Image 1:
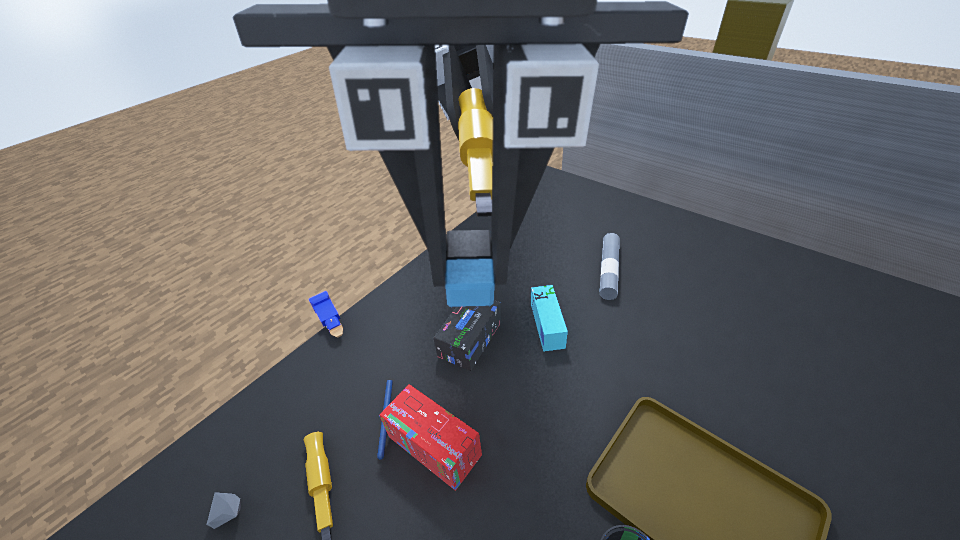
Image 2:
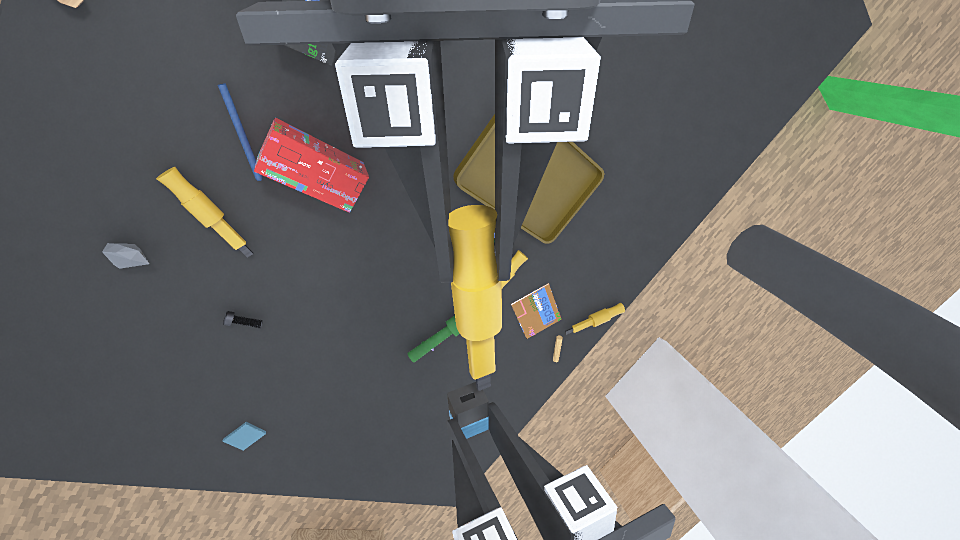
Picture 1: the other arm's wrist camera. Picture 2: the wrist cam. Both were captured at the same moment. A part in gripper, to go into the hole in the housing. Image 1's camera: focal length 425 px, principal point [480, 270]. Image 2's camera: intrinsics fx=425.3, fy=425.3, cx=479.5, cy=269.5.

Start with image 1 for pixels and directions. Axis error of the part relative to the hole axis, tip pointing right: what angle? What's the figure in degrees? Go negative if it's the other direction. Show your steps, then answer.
Tip at [484, 214]
50 mm back along its center line: [477, 137]
If it were straight, that would be at [480, 134]
The difference has a component of 2.7 px left
At about 2.33 px/mm, that's 2.7 / 2.33 = 1.2 mm
Its rear end leans asin(1.2 / 50) = 1° that way, so its tip points right
Answer: 1
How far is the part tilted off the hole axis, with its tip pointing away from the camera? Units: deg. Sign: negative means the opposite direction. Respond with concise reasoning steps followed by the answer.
Tip at [484, 214]
50 mm back along its center line: [477, 137]
If it were straight, that would be at [480, 134]
The difference has a component of 2.6 px away from the camera
At about 2.05 px/mm, that's 2.6 / 2.05 = 1.3 mm
Its rear end leans asin(1.3 / 50) = 1° that way, so its tip points toward the camera
Answer: -1
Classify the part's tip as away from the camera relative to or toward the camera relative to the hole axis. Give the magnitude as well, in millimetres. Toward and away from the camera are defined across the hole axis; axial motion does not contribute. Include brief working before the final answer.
Image 1: tip at [484, 214], hole at [469, 241]
Image 2: tip at [483, 386], hole at [467, 397]
Let g be the gap along the axis, d the offset away from image 1's camera, and s the offset to the right in image 1
s ≈ 5.9 mm
In image 1 it looks 9.6 mm out along the axis: 0.72 g - 0.69 d + 0.02 s = 9.6
In image 2 it looks 3.6 mm out along the axis: 0.54 g + 0.8 d + 0.26 s = 3.6
Solving: g = 9.5 mm, d = -3.8 mm
Answer: toward, 3.8 mm
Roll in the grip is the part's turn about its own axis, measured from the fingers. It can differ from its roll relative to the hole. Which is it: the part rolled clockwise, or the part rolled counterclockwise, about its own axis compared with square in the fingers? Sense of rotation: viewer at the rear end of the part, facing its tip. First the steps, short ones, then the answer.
Across its tip, its midline runs from [476, 214] to [492, 214]
Square in the fingers, that would run from [477, 216] to [492, 211]
So it's rolled about 22° counterclockwise
Answer: counterclockwise
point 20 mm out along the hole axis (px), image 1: [468, 203]
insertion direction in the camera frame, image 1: [0.03, 0.77, -0.64]
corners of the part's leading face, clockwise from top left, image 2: [476, 387], [488, 382], [490, 386], [478, 391]
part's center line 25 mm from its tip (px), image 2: [480, 347]
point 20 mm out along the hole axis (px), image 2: [465, 368]
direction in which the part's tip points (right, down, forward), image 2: [0.05, 0.76, 0.64]
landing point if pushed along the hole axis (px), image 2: [483, 399]
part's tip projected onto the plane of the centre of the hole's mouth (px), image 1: [485, 233]
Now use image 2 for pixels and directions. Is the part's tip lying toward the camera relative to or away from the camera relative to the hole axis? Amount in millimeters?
toward, 1.6 mm
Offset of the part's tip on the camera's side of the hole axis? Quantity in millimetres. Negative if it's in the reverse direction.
1.6
